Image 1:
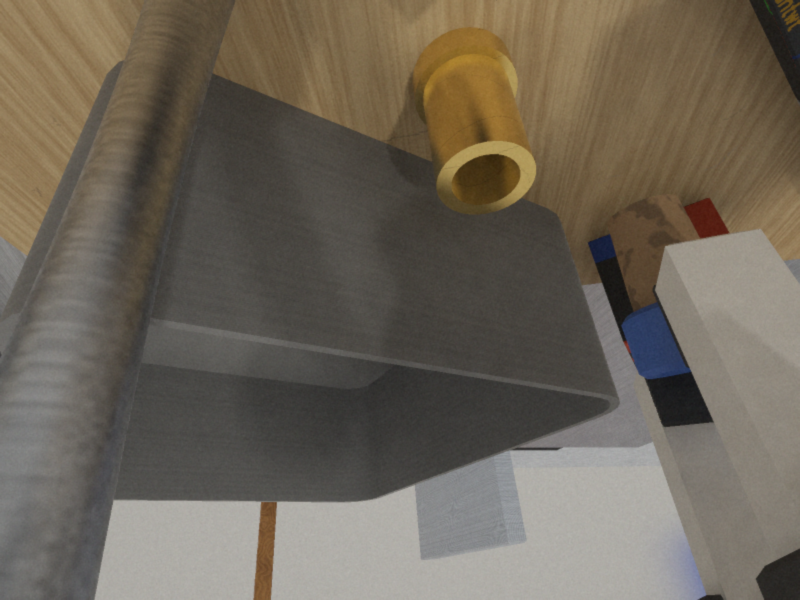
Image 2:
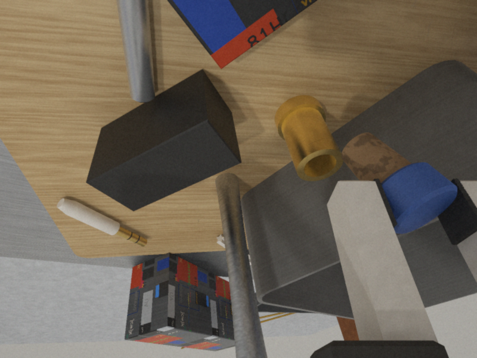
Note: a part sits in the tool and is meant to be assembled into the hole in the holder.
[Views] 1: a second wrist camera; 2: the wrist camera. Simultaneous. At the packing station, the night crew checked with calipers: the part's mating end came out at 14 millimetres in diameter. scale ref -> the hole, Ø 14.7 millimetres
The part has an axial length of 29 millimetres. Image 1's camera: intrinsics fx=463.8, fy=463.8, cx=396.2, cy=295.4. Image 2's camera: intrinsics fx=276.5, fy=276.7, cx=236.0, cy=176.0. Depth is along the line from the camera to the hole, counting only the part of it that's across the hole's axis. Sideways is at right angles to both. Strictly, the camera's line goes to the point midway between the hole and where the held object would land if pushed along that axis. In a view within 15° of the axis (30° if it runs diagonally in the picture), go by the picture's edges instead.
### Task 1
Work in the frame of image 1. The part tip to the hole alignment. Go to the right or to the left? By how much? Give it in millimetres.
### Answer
Left, 25 mm

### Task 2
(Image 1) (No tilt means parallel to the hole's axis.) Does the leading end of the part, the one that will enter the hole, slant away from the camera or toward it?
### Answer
toward

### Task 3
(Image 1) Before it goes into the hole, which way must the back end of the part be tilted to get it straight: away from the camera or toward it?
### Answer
The back end must be tilted 14° toward the camera.

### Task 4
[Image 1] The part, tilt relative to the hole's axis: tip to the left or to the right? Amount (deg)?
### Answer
0°
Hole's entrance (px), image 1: (485, 181)
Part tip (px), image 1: (641, 212)
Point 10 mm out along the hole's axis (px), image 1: (494, 216)
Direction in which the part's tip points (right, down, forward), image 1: [-0.18, -0.93, 0.33]
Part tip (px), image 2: (357, 147)
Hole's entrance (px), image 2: (320, 166)
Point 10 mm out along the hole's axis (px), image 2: (327, 183)
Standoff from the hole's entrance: 16 mm
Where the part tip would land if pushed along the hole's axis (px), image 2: (340, 118)
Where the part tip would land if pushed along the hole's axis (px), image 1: (615, 154)
